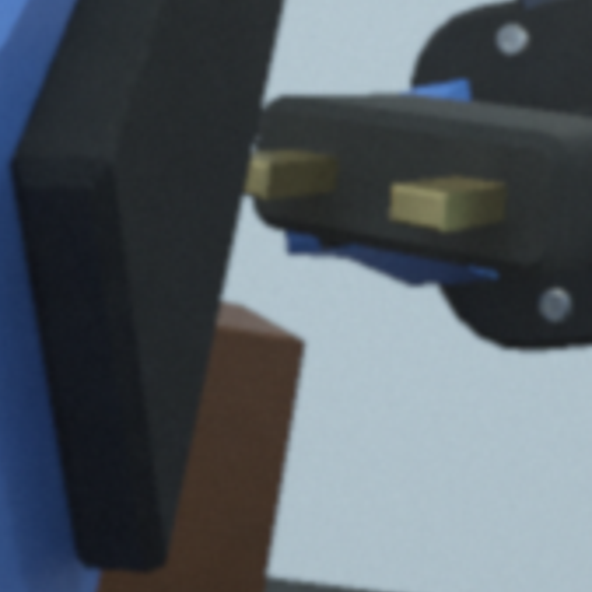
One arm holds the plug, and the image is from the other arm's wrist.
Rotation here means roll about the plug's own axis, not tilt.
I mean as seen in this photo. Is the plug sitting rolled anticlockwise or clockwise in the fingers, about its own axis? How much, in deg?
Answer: Clockwise, 16 degrees

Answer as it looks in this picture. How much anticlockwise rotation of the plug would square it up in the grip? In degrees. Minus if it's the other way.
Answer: 16
